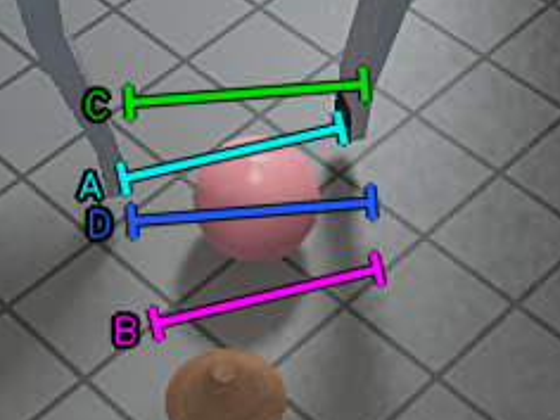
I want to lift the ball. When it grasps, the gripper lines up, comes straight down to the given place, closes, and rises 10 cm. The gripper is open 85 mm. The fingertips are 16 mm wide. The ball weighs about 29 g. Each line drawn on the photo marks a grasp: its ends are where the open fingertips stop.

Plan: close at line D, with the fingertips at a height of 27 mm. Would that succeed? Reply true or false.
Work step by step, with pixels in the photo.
Open fingertips: (131, 221) and (371, 202)
Way in: clear.
The fingers overlap it by 19 mm from their tips.
Width at the pads: 43 mm
Once gripped, the pads press on it about 10° from head-on.
Weight: about 29 g
Center of mass: (256, 199), 9 mm horizontally from the middle of where it's gripped
The pads can hold that.
Answer: true
